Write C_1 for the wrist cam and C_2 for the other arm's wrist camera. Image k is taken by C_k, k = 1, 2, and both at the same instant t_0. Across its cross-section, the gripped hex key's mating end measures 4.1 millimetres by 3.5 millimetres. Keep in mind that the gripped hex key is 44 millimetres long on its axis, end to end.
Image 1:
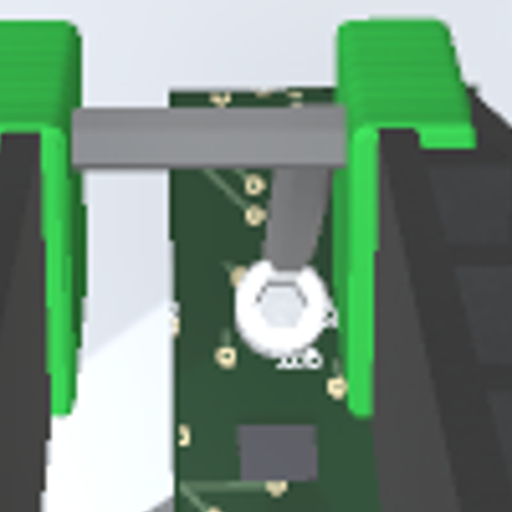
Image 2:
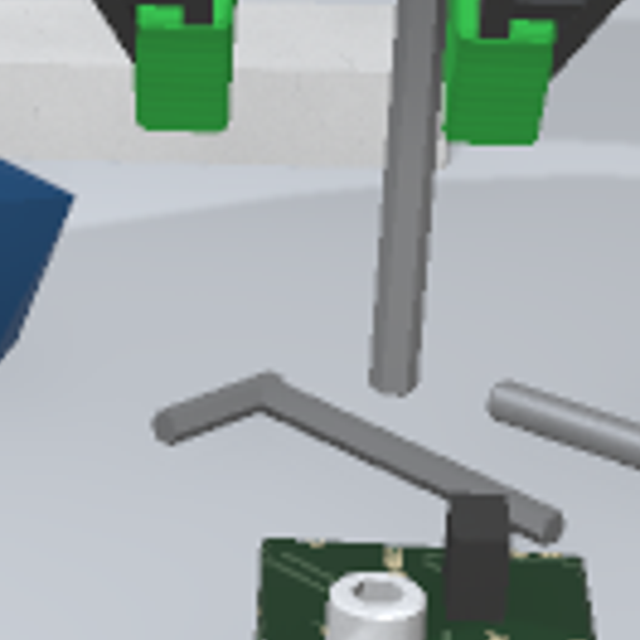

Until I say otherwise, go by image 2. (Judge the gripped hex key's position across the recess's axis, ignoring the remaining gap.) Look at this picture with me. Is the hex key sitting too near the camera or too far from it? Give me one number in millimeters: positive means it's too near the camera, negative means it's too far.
-1.2 mm

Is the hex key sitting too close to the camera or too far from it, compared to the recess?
Too far

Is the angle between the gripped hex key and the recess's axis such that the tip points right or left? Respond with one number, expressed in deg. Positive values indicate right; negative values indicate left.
0
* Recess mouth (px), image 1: (281, 302)
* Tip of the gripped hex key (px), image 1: (288, 253)
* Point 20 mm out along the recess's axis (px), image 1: (289, 265)
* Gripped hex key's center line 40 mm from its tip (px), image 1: (310, 145)
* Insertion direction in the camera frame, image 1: [0.03, 0.33, 0.94]
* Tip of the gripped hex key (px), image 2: (392, 388)
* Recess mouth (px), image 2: (378, 592)
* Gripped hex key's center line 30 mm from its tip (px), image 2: (419, 48)
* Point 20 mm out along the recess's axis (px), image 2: (394, 381)
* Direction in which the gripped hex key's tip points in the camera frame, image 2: [0.01, 0.90, 0.44]
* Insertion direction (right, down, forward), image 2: [0.01, 0.90, 0.44]
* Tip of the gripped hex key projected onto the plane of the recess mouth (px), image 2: (377, 585)
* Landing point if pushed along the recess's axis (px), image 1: (281, 289)
